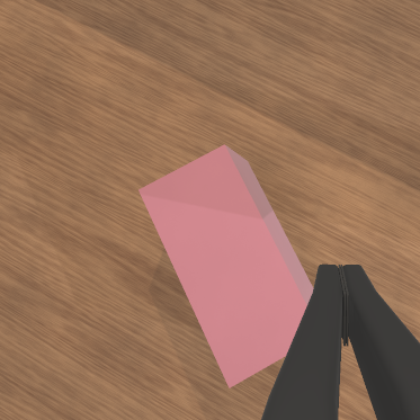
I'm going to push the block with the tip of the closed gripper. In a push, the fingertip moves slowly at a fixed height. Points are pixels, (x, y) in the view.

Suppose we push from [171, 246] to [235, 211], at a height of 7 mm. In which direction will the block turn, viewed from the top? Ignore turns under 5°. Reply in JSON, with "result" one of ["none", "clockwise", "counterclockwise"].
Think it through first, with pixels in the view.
In the view, it goes mostly right.
The center of mass is at [240, 252]. Projected to the push's height, it's at [248, 247].
The push's line passes above the center of mass.
Pushing right, above the center of mass, turns it clockwise.
Answer: {"result": "clockwise"}
